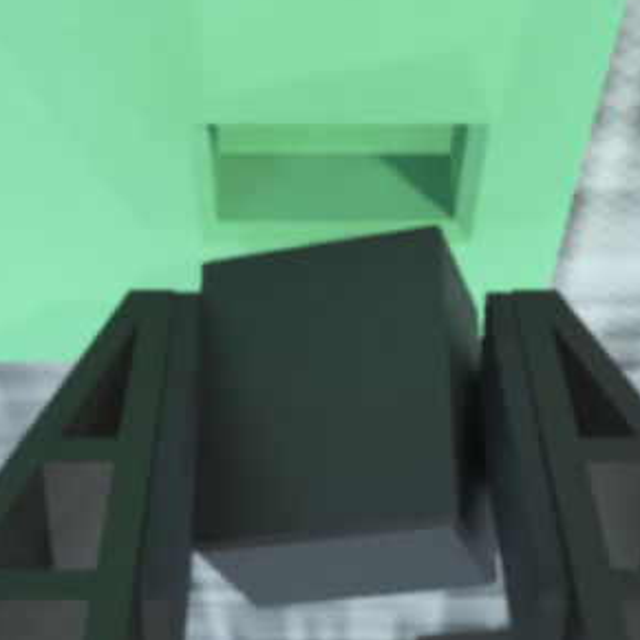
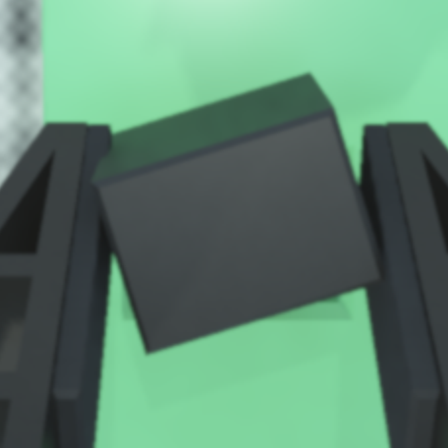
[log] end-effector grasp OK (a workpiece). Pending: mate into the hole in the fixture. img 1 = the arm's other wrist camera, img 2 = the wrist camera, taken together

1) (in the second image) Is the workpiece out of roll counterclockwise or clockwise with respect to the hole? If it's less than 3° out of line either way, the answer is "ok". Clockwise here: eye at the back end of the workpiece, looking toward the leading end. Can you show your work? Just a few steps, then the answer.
Across its leading end, its midline runs from (140, 201) to (326, 143)
Matched to the hole, that would run from (135, 172) to (330, 172)
So it's rolled about 17° counterclockwise
=> Counterclockwise

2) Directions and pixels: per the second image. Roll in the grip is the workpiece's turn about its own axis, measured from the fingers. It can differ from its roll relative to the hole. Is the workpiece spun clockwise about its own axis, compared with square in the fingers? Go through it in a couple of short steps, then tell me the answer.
Across its leading end, its midline runs from (140, 201) to (326, 143)
Square in the fingers, that would run from (135, 172) to (330, 172)
So it's rolled about 17° counterclockwise
=> No

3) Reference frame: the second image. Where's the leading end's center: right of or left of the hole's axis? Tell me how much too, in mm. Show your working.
Leading end at (233, 172), hole at (237, 232)
Gap along the axis ≈ 5.5 mm
Pushed straight in, it lands at (232, 163)
Its miss has a component of 5.5 px left
Scale that way ≈ 8.8 px/mm
Offset = 5.5 / 8.8 = 0.6 mm
=> 0.6 mm left

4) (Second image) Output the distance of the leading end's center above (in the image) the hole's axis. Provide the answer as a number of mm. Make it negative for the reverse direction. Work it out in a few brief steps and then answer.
Leading end at (233, 172), hole at (237, 232)
Gap along the axis ≈ 5.5 mm
Pushed straight in, it lands at (232, 163)
Its miss has a component of 69.8 px up in the image
Scale that way ≈ 8.71 px/mm
Offset = 69.8 / 8.71 = 8.0 mm
=> 8.0

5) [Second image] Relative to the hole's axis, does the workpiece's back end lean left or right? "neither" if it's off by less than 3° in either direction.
neither

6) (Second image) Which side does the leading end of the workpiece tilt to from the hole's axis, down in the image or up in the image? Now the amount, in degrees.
0°
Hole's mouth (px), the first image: (337, 187)
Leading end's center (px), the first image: (343, 281)
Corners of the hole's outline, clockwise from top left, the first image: (206, 134), (471, 133), (455, 234), (216, 235)
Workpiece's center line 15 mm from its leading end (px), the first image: (345, 429)
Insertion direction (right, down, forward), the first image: [0.00, -0.82, 0.58]
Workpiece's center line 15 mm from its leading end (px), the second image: (236, 202)
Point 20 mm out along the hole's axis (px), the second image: (241, 282)
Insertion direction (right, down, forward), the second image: [0.00, -0.05, 1.00]
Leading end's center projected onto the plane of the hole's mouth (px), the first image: (342, 232)

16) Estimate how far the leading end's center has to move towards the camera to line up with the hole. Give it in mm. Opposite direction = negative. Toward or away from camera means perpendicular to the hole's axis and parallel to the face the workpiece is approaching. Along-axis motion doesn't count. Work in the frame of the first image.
8.0

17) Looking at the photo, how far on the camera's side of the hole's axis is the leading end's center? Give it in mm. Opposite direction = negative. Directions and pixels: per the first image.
-8.0
